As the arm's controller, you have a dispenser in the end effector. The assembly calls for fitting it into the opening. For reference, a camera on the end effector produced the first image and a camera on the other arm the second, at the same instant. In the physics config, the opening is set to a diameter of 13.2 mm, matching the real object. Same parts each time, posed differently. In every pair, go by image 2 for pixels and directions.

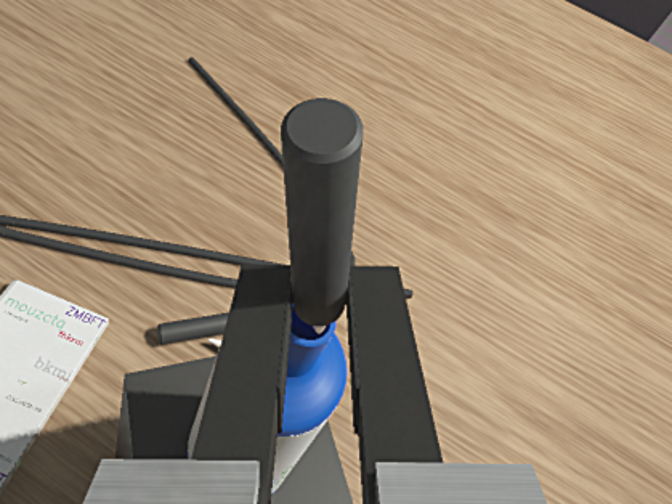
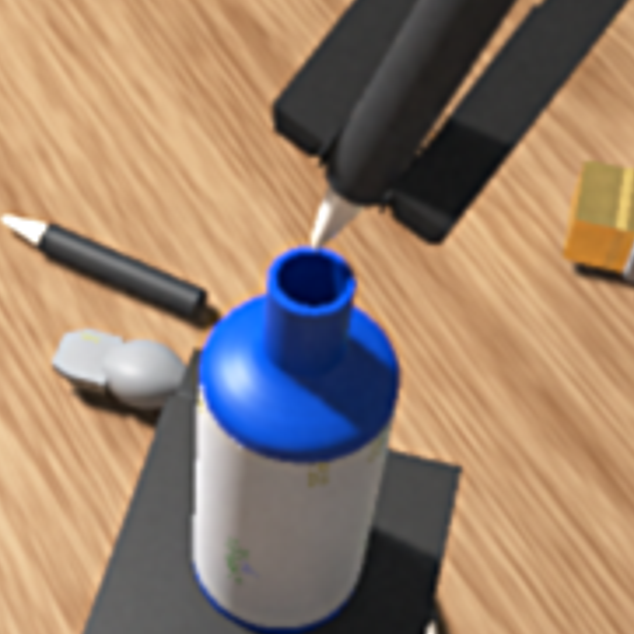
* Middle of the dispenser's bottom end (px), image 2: (316, 246)

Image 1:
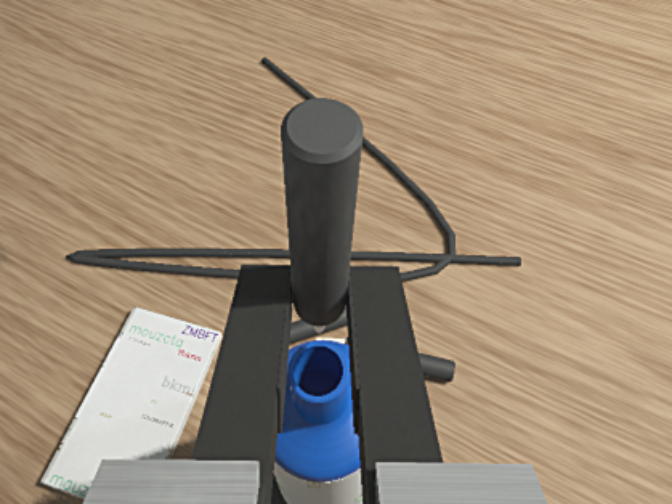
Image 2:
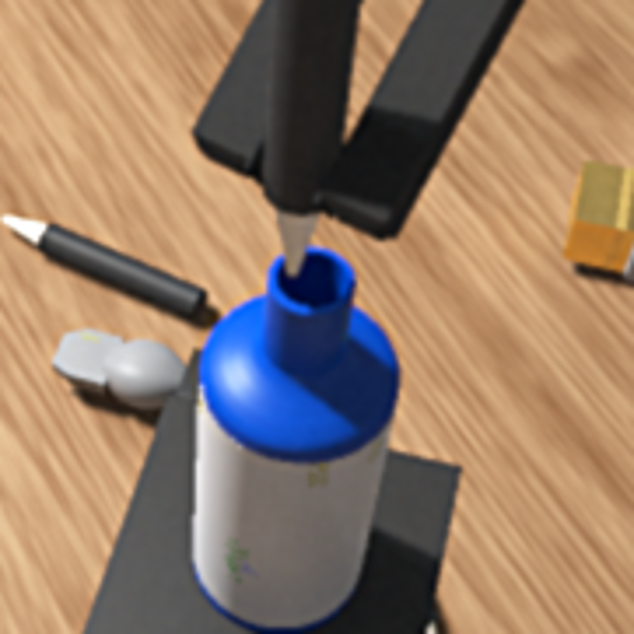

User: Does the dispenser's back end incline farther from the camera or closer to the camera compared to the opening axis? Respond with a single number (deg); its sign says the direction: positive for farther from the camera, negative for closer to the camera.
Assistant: 4
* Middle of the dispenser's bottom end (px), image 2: (292, 271)

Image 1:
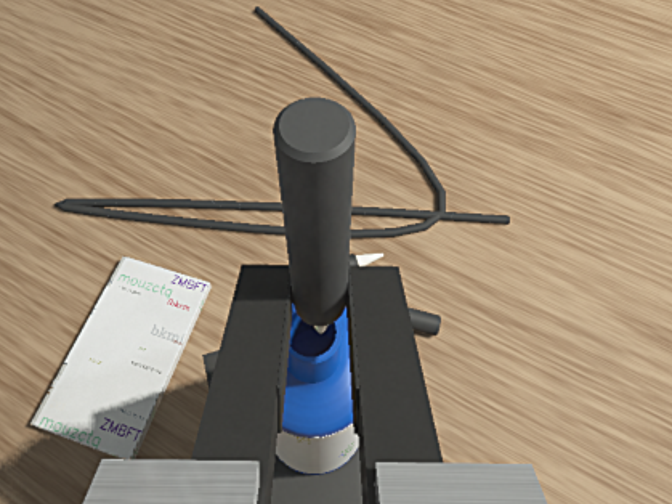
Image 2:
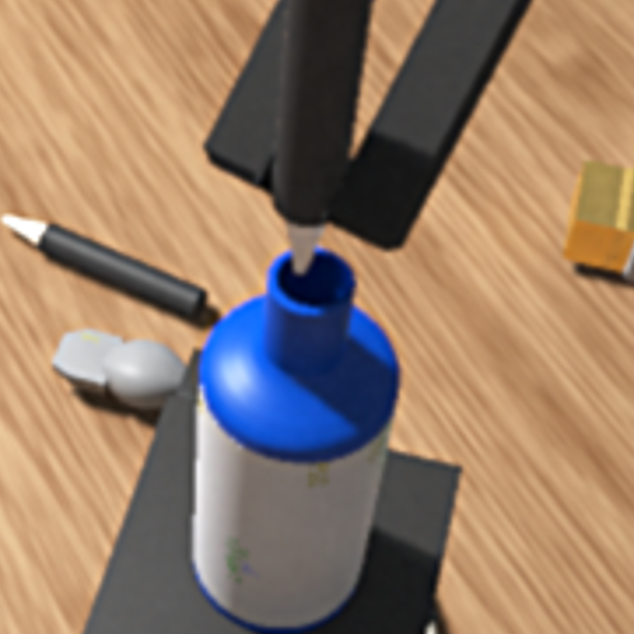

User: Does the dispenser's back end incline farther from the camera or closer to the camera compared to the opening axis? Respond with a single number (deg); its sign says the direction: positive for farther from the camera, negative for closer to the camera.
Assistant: -2
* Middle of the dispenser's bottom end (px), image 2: (300, 269)

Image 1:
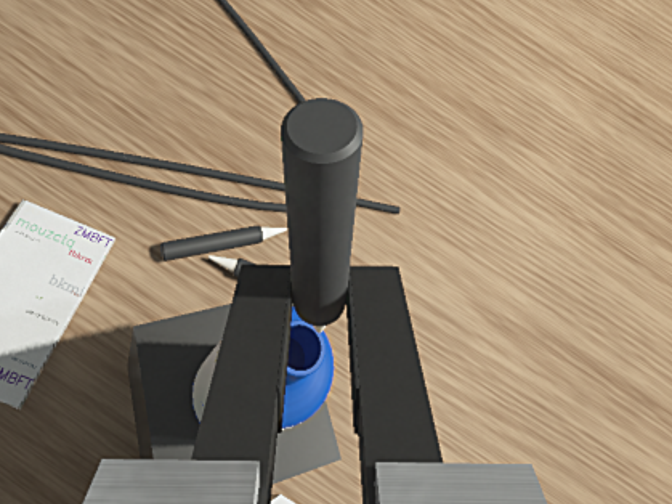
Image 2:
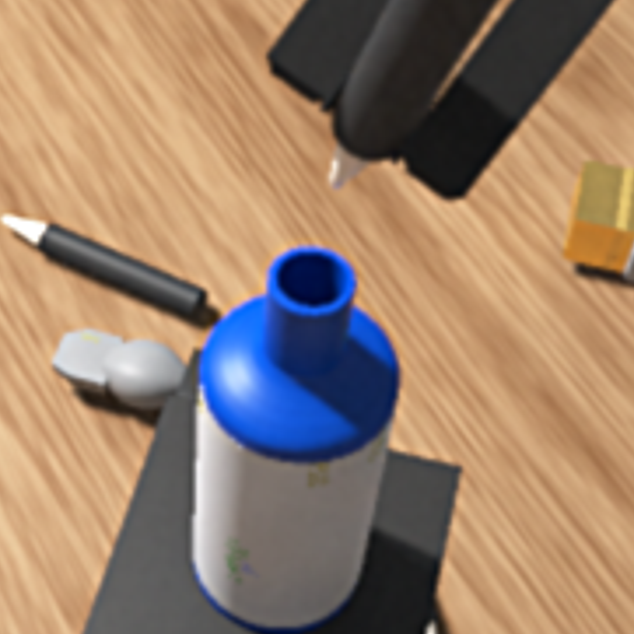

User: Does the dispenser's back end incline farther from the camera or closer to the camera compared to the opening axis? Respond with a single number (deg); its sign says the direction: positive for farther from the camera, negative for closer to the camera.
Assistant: -14
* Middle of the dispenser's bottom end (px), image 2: (335, 183)

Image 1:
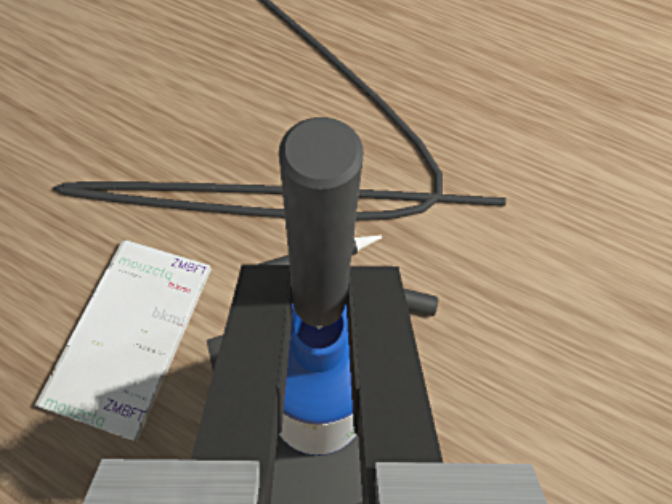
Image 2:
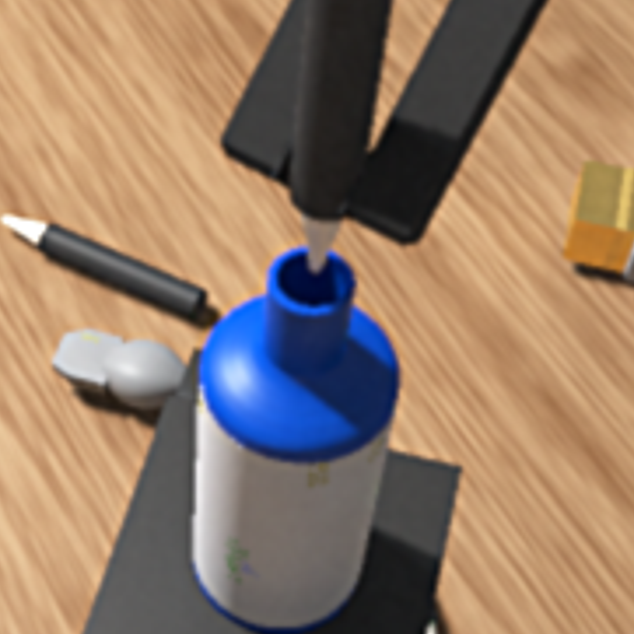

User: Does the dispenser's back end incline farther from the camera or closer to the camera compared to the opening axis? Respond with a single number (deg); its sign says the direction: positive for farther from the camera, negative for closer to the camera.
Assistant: 0
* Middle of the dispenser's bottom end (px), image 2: (315, 267)

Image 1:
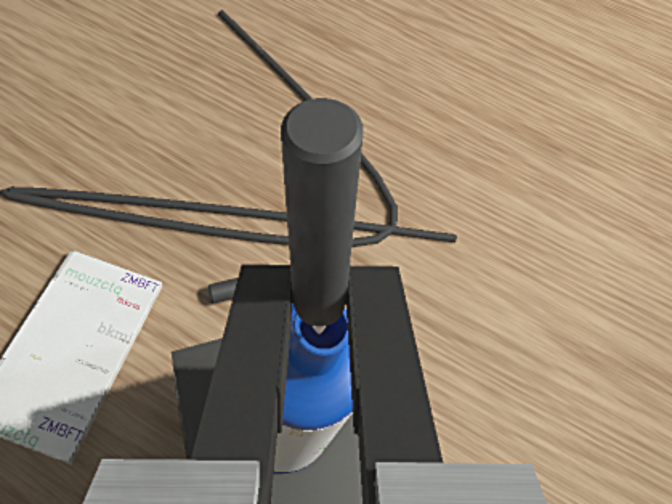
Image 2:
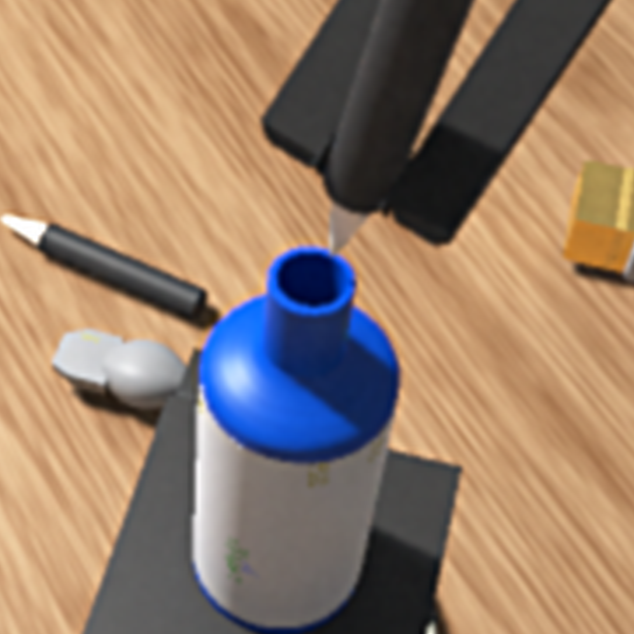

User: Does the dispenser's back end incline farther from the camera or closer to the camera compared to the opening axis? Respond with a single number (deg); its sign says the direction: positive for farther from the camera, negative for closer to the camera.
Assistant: -3
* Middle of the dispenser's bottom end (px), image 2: (334, 251)
